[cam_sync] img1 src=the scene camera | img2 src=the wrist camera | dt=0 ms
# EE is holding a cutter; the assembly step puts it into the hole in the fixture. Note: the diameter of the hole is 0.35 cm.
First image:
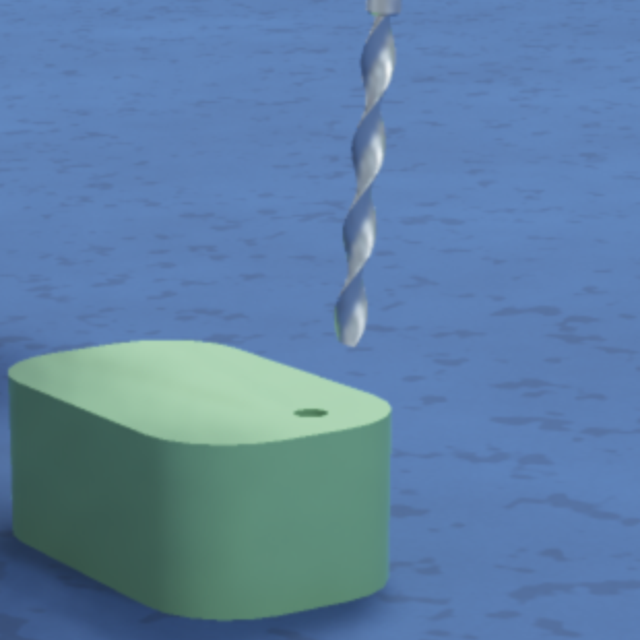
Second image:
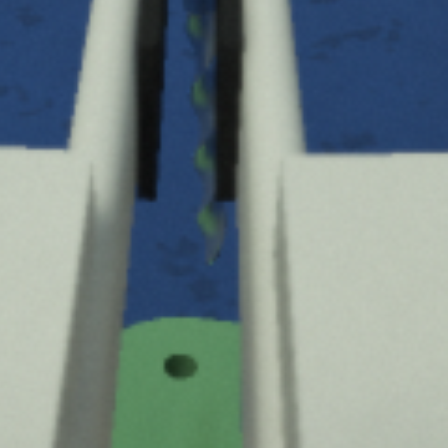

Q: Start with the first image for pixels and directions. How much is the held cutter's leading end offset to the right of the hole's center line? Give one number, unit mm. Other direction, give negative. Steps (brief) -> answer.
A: Bottom at [347, 342], hole at [310, 413]
Gap along the axis ≈ 9.1 mm
Pushed straight in, it lands at [346, 433]
Its miss has a component of 35.9 px to the right
Scale that way ≈ 10.24 px/mm
Offset = 35.9 / 10.24 = 3.5 mm
Answer: 3.5

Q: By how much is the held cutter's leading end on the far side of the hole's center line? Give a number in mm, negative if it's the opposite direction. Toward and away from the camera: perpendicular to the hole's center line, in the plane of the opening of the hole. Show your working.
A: The first image: bottom at [347, 342], hole at [310, 413]
The second image: bottom at [212, 253], hole at [180, 366]
Let g be the gap along the axis, d the offset away from the first image's camera, and s the offset to the right in the first image
s ≈ 3.5 mm
In the first image it looks 6.8 mm out along the axis: 0.97 g + 0.25 d = 6.8
In the second image it looks 12.2 mm out along the axis: 0.63 g - 0.57 d + 0.53 s = 12.2
Solving: g = 9.1 mm, d = -8.1 mm
Answer: -8.1

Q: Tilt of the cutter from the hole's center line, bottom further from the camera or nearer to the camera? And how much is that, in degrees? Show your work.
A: If it were straight, the cutter would be seen about 77° from end-on
It's seen about 77° from end-on
Its top leans 77 - 77 = 0°
Answer: 0°

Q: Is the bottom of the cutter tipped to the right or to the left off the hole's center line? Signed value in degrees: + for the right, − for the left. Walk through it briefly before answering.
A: Bottom at [347, 342]
30 mm back along its center line: [381, 26]
If it were straight, that would be at [350, 25]
The difference has a component of 30.8 px to the right
At about 10.94 px/mm, that's 30.8 / 10.94 = 2.8 mm
Its top leans asin(2.8 / 30) = 5° that way, so its bottom points to the left
Answer: -5
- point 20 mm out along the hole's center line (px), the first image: [312, 214]
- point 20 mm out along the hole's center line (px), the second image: [185, 238]
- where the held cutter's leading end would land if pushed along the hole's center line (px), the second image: [209, 309]

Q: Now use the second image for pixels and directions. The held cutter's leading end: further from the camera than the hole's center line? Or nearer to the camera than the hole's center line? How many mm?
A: further, 8.4 mm
